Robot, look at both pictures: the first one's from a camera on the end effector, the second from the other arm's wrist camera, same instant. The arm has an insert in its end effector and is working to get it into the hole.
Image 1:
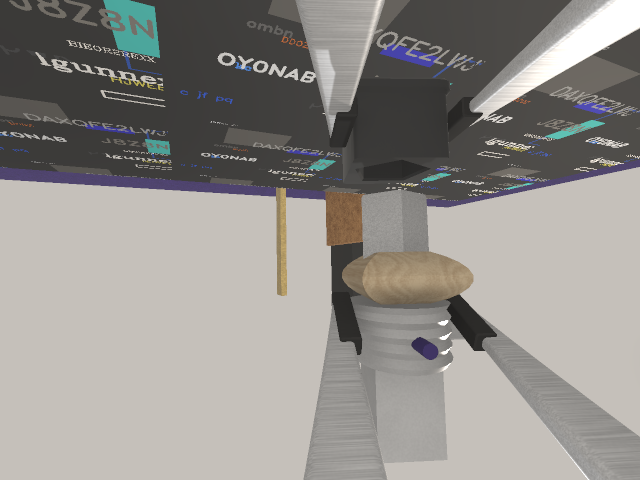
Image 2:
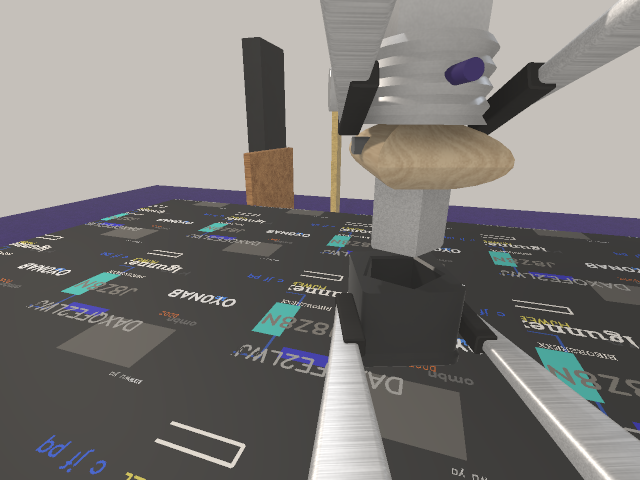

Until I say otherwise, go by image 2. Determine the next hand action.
It's lined up and straight, so push it straight in.

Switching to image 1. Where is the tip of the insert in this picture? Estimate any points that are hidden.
[391, 196]

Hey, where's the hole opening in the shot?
[390, 172]

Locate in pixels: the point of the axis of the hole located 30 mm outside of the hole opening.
[392, 242]

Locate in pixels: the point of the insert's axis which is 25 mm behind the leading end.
[393, 255]

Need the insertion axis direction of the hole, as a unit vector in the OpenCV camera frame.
[-0.02, -1.00, 0.08]

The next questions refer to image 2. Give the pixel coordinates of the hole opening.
[400, 268]

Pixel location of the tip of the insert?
[403, 243]

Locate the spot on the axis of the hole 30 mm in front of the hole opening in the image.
[408, 193]

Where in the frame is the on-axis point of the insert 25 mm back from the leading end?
[410, 178]

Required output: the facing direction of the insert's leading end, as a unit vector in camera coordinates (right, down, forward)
[-0.01, 0.94, 0.34]

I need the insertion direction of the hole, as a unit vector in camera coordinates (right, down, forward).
[-0.01, 0.94, 0.34]

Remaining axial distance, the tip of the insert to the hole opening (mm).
11 mm

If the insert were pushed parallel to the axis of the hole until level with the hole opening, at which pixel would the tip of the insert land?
[400, 268]

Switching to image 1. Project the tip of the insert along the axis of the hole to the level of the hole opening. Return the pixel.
[390, 172]
